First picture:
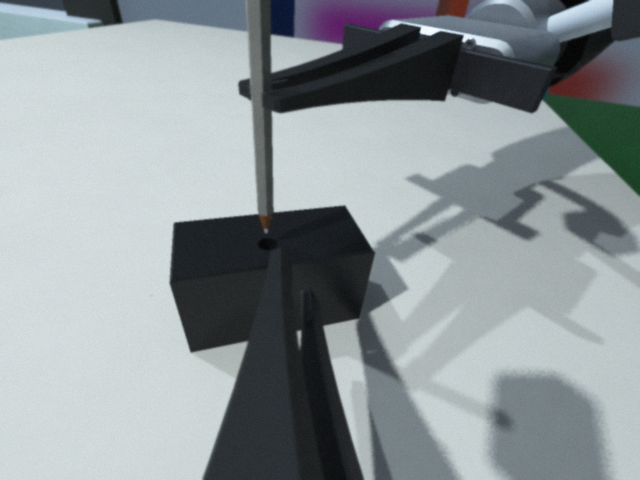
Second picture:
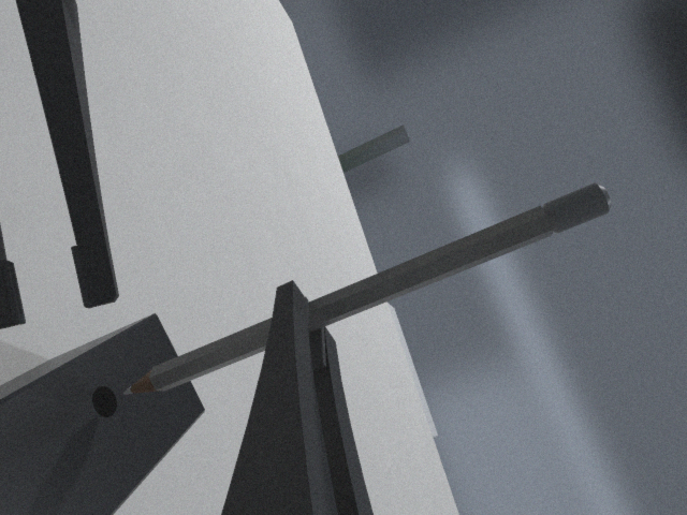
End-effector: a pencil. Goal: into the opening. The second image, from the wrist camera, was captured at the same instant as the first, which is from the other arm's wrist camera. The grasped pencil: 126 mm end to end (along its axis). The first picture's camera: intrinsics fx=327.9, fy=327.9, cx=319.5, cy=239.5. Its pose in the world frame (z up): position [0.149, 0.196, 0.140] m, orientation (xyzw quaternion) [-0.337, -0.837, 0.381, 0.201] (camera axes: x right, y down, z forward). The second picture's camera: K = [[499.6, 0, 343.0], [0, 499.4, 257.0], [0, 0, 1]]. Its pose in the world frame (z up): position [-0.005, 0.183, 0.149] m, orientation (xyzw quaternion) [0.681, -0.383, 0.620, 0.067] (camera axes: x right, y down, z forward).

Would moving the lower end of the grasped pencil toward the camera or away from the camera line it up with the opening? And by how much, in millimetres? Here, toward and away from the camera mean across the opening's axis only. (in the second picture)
0.4 mm toward
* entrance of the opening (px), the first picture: (267, 243)
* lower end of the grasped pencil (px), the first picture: (266, 232)
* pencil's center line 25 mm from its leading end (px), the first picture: (264, 180)
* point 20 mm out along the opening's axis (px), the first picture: (266, 205)
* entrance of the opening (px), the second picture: (105, 401)
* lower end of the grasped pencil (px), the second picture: (124, 393)
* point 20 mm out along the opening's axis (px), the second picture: (166, 376)
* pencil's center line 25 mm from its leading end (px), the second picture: (203, 360)
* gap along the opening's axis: 6.2 mm
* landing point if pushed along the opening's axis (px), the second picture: (105, 400)
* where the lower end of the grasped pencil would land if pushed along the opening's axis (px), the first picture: (266, 244)
